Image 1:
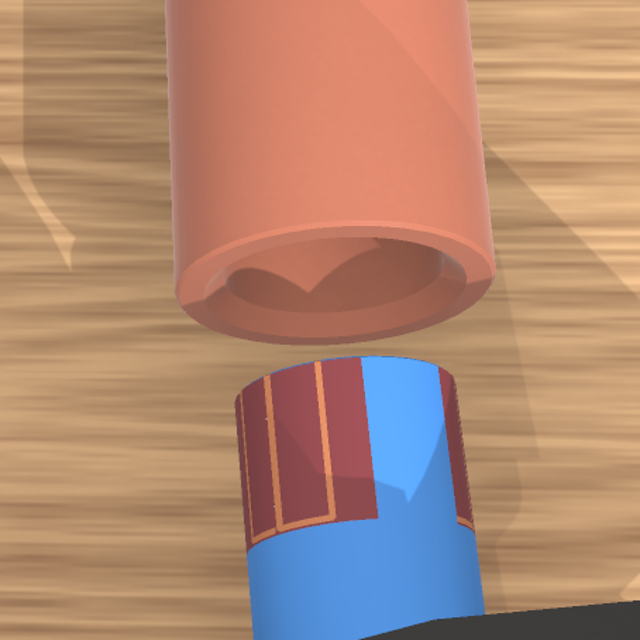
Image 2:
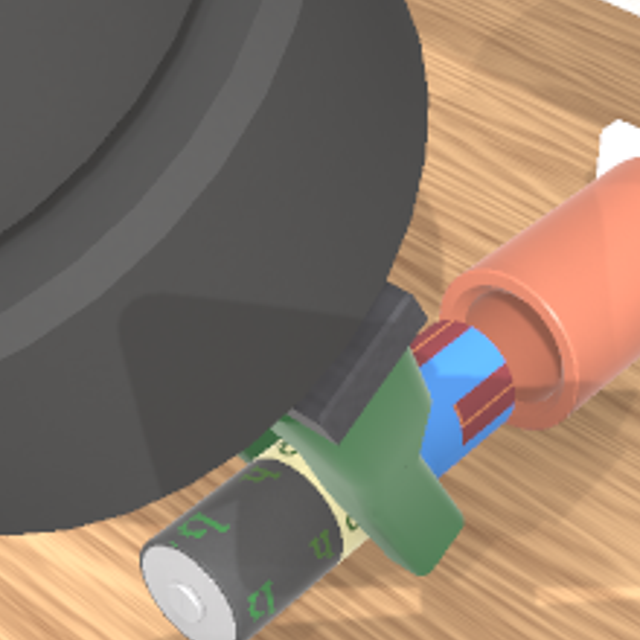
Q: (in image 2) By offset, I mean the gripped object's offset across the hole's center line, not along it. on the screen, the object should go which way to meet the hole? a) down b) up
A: a

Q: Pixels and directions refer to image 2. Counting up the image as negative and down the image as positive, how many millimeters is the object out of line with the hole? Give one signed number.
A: -1 mm

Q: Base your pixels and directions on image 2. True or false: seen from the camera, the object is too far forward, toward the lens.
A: True

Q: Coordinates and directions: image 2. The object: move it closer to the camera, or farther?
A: Farther

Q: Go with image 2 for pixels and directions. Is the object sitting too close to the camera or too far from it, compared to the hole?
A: Too close
